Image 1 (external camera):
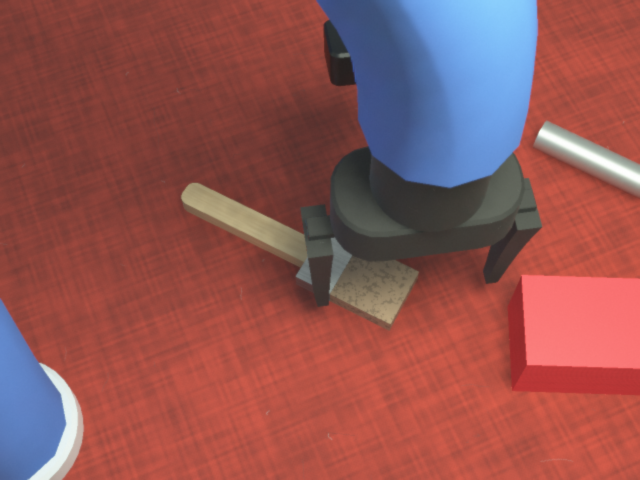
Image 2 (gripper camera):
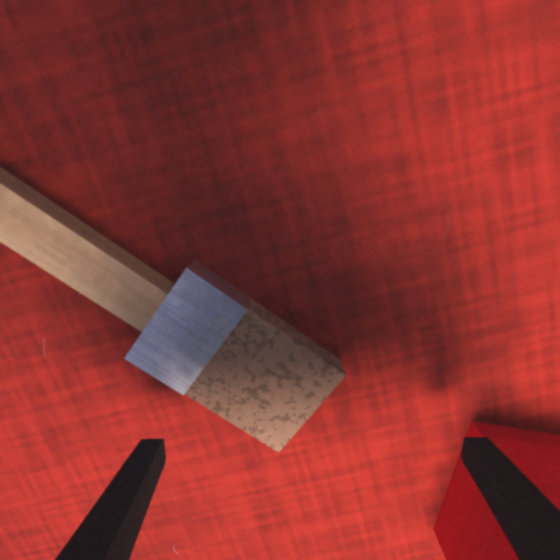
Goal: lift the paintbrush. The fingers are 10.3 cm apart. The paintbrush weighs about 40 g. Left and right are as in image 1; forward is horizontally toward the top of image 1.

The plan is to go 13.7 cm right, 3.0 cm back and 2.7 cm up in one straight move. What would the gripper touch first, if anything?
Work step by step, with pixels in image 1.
Path of the gripper's tip: [406, 288] to [637, 315]
Height above the table: 2.9 cm to 5.7 cm
After 1.5 cm, a finger hits the block at [521, 275].
Answer: The block
